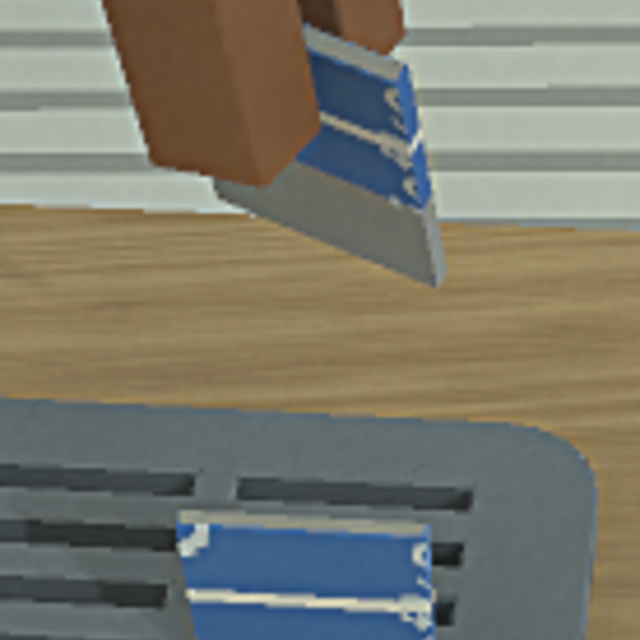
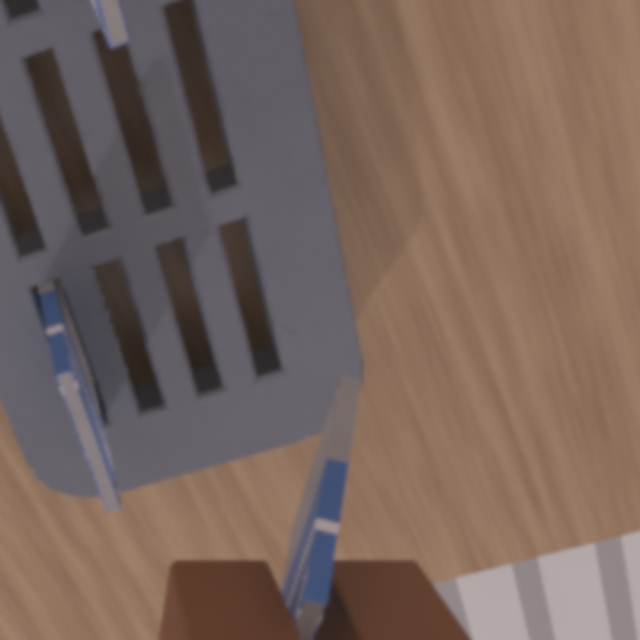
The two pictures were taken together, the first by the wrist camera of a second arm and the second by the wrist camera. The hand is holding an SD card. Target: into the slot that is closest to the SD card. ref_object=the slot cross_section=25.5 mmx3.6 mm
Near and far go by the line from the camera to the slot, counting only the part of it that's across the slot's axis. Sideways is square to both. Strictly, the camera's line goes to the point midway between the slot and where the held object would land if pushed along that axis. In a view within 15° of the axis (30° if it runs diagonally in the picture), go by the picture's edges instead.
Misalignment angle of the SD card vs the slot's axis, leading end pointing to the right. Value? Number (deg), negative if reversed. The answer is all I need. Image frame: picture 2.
21

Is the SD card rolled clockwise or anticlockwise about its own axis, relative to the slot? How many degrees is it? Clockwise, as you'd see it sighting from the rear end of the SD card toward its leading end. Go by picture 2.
22° clockwise

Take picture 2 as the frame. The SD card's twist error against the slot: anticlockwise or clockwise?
The twist error is clockwise.
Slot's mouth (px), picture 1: (353, 491)
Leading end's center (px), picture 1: (331, 235)
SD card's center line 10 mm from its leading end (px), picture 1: (315, 176)
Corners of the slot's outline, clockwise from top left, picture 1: (239, 473), (472, 485), (468, 508), (234, 496)
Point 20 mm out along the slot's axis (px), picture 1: (337, 342)
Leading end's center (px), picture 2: (325, 455)
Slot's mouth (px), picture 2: (252, 302)
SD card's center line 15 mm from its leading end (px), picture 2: (308, 550)
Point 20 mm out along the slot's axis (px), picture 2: (292, 389)
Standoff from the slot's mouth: 32.4 mm
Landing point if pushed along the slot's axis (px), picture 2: (256, 303)
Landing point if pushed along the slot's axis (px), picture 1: (356, 488)

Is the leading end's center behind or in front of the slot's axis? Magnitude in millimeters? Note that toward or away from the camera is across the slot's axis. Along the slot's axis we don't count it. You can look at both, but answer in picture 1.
0.4 mm behind

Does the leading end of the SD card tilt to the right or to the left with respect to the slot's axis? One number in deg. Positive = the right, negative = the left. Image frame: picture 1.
6

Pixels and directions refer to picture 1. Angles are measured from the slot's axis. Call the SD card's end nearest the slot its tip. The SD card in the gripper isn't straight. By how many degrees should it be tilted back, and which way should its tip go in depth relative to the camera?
21°, tip toward the camera

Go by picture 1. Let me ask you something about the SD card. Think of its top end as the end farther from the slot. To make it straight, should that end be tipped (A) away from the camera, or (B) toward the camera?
A
